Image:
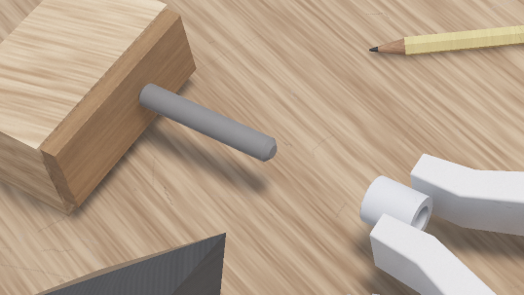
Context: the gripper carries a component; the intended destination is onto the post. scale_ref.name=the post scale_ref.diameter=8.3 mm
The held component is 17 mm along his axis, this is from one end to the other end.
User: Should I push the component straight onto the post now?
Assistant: Yes. It's lined up and straight, so push it straight on.
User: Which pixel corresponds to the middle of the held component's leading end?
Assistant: [372, 198]
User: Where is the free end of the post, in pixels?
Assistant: [273, 152]
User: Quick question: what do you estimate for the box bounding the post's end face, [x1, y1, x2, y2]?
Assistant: [268, 145, 277, 158]
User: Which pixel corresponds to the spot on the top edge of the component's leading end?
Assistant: [382, 175]
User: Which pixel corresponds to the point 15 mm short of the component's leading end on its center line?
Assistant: [414, 217]
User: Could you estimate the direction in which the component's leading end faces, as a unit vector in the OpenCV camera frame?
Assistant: [-0.86, -0.35, 0.37]
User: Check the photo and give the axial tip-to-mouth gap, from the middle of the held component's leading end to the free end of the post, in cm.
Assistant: 3.7 cm
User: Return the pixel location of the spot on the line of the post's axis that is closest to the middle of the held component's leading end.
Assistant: [372, 197]
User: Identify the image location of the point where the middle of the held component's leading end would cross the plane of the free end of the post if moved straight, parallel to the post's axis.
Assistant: [272, 152]
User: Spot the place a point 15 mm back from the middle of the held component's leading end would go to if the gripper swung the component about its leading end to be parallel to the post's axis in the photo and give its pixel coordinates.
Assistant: [414, 217]
